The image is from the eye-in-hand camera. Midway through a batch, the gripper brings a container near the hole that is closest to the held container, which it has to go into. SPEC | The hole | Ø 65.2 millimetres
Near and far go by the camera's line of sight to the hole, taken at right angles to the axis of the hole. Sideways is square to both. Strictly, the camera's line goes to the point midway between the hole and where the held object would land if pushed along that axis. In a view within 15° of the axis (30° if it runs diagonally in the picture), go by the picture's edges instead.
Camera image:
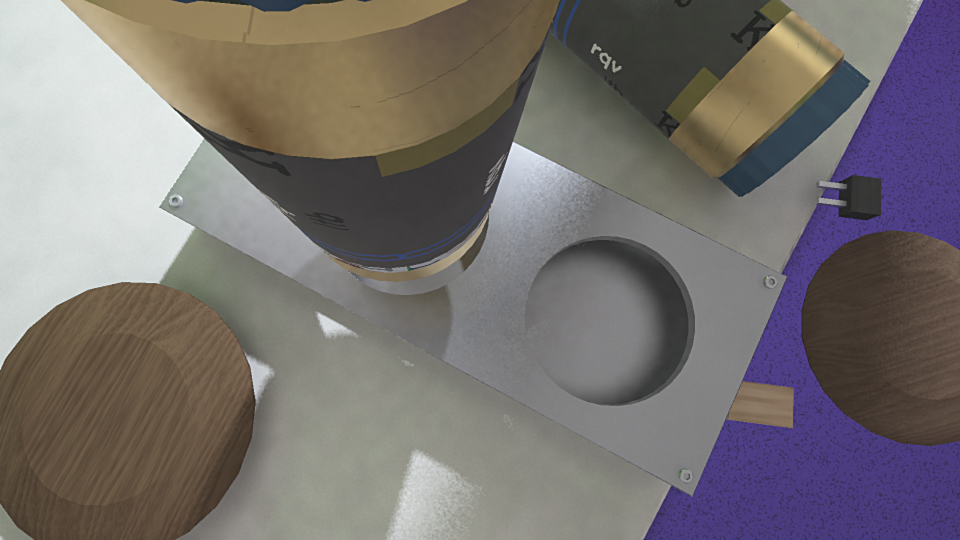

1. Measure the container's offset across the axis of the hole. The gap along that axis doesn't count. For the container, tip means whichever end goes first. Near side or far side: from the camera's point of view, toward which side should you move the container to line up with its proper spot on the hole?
Far side

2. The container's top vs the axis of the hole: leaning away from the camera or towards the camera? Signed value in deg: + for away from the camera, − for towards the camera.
-2

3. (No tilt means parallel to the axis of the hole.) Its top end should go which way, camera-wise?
Away from the camera.

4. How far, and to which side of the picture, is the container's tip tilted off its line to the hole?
4° to the left
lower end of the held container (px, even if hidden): x=396, y=188
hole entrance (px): x=407, y=214
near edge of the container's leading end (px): x=434, y=267
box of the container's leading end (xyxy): [306, 106, 485, 275]
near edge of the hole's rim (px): x=442, y=286
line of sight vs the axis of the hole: 18 degrees
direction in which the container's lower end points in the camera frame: [-0.07, 0.18, 0.98]
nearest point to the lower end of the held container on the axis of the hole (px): x=393, y=185
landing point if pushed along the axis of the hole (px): x=410, y=217
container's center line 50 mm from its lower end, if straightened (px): x=364, y=121
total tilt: 4 degrees
